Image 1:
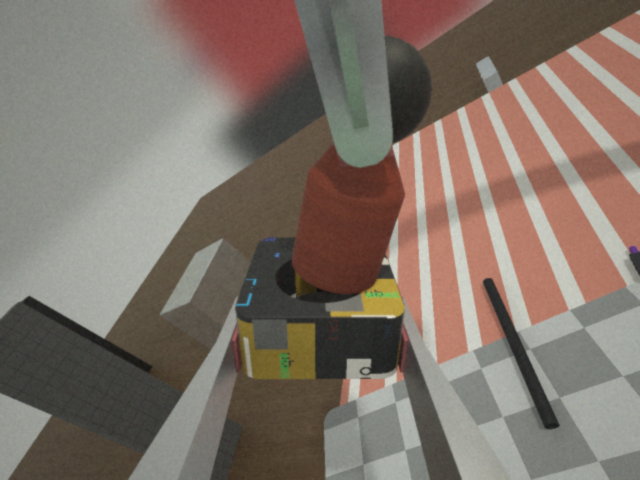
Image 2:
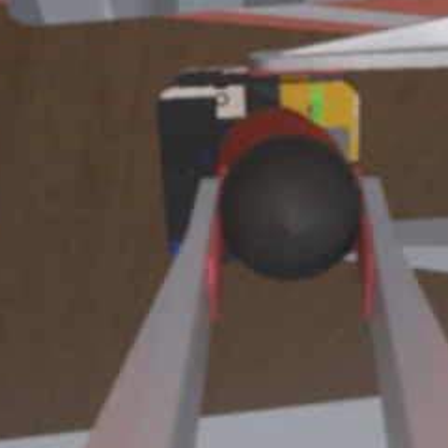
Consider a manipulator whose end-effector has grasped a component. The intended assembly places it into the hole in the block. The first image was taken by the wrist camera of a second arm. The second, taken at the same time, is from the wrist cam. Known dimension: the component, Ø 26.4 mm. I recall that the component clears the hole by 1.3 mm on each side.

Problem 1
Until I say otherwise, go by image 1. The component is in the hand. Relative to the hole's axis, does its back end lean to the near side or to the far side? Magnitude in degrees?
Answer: 4 degrees to the near side

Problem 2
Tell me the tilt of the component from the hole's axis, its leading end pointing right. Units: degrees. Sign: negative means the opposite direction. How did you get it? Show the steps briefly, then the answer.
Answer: Leading end at [334, 266]
50 mm back along its center line: [379, 93]
If it were straight, that would be at [338, 88]
The difference has a component of 40.4 px right
At about 4.21 px/mm, that's 40.4 / 4.21 = 9.6 mm
Its back end leans asin(9.6 / 50) = 11° that way, so its leading end points left
Final answer: -11
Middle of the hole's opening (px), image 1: [322, 275]
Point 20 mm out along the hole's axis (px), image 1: [322, 214]
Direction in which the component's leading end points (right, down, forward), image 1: [-0.19, 0.85, 0.50]
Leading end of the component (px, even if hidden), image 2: [275, 161]
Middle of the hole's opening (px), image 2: [275, 171]
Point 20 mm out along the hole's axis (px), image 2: [273, 204]
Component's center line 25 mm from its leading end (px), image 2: [281, 179]
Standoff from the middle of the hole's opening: 3.0 mm
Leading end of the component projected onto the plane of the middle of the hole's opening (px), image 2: [275, 157]
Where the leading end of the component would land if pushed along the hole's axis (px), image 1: [334, 275]
